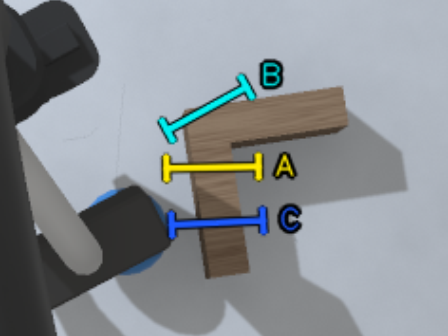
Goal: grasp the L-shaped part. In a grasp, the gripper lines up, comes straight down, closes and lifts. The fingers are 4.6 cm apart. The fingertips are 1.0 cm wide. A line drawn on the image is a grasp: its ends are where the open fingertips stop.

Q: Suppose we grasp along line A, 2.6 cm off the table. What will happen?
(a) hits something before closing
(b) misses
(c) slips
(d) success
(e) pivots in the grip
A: d
